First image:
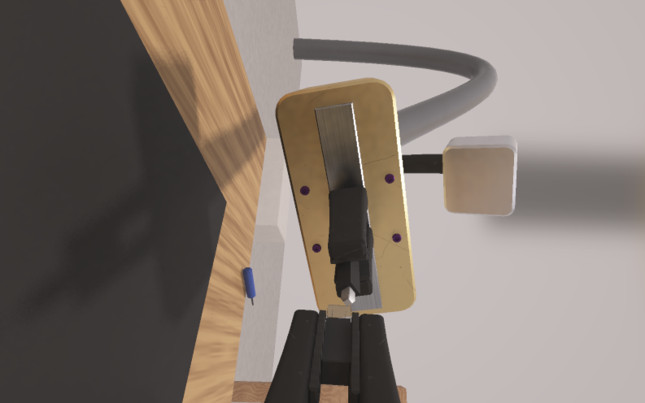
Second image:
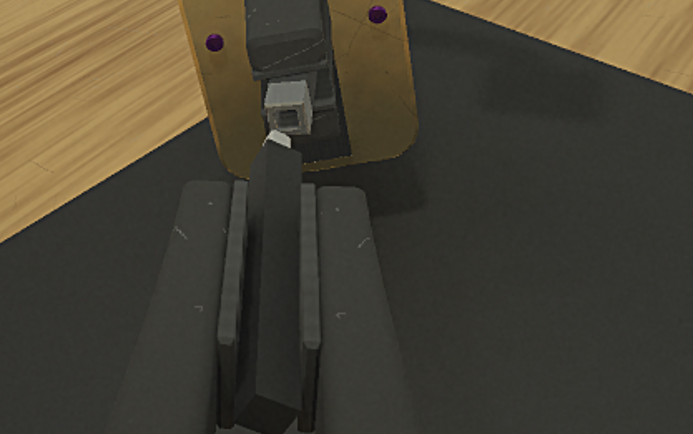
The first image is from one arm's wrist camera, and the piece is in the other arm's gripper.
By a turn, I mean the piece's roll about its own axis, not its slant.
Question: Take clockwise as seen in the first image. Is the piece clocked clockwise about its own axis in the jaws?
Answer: No
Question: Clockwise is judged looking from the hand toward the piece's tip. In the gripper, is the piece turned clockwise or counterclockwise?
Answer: Clockwise
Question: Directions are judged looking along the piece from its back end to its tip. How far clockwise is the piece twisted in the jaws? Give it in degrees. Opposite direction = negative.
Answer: +26
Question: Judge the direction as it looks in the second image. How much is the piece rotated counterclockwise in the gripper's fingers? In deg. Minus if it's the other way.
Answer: -26
